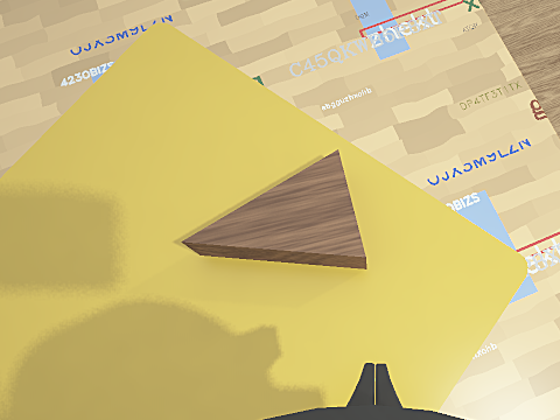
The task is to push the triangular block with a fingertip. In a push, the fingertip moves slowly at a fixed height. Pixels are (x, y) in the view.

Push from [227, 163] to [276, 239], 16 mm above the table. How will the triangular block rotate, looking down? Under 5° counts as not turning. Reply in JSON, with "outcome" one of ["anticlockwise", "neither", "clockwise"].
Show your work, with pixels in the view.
In the view, it goes mostly down.
The center of mass is at [299, 223].
The push's line passes left of the center of mass.
Pushing down, left of the center of mass, turns it counterclockwise.
Answer: {"outcome": "anticlockwise"}
